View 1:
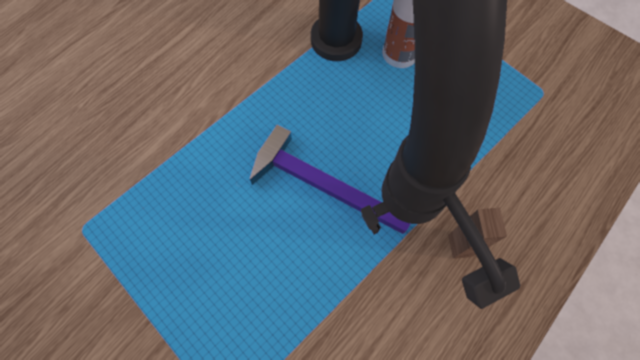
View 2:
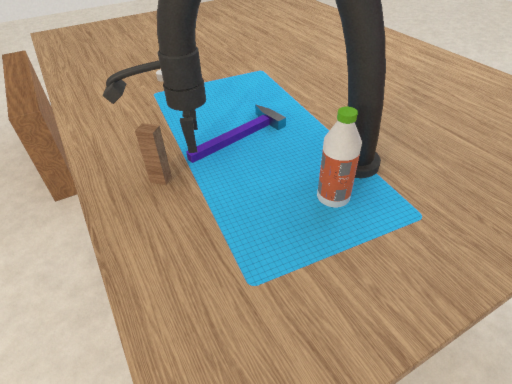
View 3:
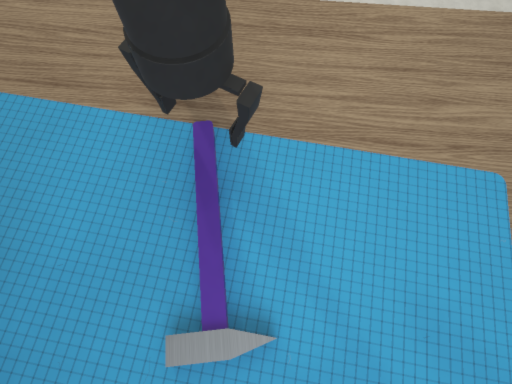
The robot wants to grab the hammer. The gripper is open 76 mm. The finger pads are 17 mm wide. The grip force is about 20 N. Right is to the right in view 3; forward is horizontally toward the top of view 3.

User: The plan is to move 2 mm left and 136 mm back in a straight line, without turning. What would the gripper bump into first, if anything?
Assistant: Nothing
